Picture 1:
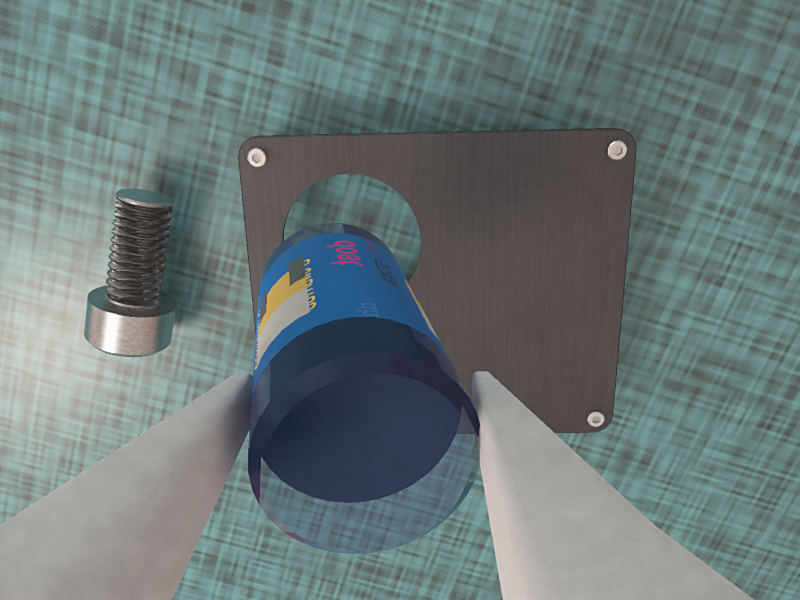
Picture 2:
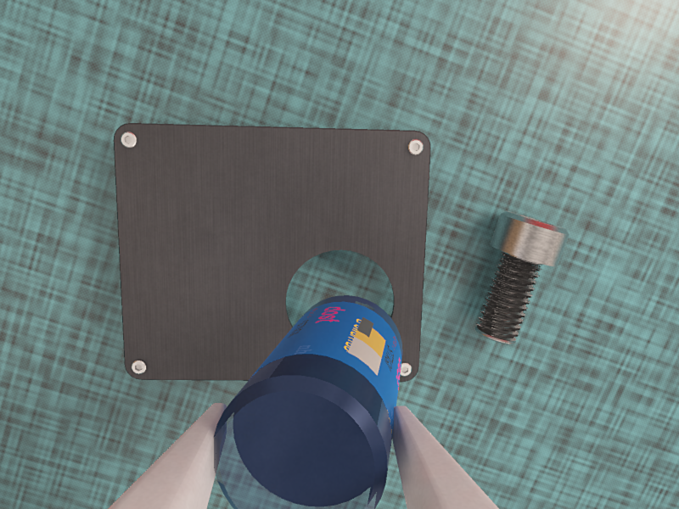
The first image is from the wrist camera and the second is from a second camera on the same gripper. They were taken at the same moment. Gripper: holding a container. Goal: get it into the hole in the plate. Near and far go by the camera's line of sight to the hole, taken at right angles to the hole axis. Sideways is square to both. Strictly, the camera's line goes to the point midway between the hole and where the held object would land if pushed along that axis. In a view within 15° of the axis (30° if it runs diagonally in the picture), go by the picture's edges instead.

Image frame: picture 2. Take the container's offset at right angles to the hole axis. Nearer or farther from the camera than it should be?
farther

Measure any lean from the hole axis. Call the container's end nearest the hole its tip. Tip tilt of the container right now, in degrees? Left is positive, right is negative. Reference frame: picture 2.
-10°

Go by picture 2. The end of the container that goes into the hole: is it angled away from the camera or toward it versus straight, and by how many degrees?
Away from the camera, 4°

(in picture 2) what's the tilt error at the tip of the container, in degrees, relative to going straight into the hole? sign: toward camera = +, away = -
-4°

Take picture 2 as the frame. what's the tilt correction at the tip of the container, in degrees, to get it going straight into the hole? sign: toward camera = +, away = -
+4°
